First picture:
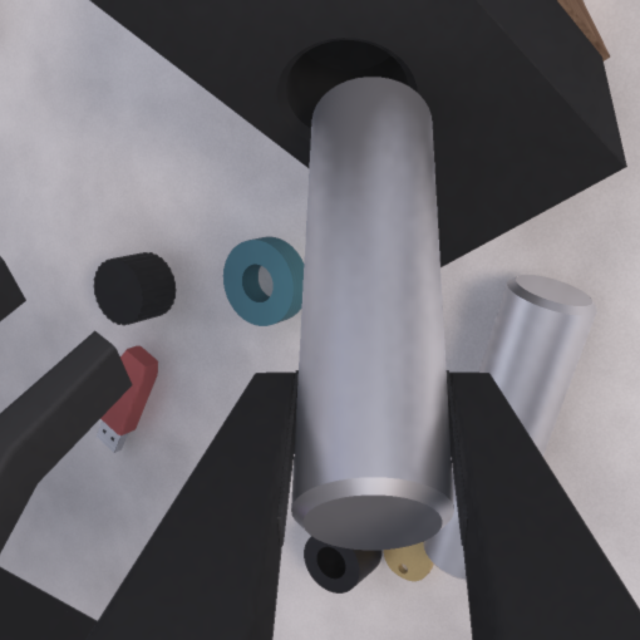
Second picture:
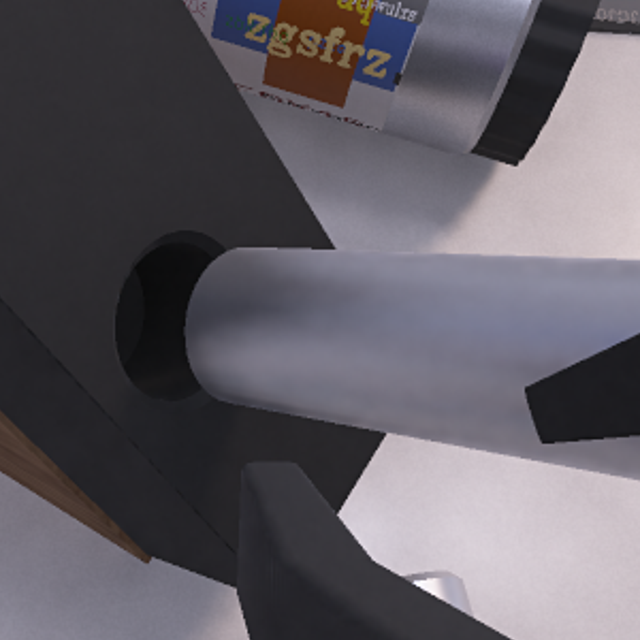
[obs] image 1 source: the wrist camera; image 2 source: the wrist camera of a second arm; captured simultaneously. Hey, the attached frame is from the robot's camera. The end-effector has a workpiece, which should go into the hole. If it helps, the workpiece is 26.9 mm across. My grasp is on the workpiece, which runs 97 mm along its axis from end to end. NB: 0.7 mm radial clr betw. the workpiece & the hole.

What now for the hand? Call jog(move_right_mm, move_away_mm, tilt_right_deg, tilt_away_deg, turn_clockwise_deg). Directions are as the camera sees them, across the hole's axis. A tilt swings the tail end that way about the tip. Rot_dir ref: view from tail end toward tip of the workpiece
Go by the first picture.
jog(-5.6, -0.3, 0, 0, 0)
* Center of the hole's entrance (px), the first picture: (347, 98)
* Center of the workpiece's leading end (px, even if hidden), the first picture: (372, 120)
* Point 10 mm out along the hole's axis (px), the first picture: (346, 128)
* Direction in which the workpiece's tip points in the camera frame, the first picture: [0.00, -0.83, 0.55]
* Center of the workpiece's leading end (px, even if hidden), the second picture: (234, 325)
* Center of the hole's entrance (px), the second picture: (184, 323)
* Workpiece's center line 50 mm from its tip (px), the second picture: (488, 353)
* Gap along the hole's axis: 7 mm
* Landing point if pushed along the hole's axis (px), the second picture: (207, 322)
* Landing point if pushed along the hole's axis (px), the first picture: (371, 99)
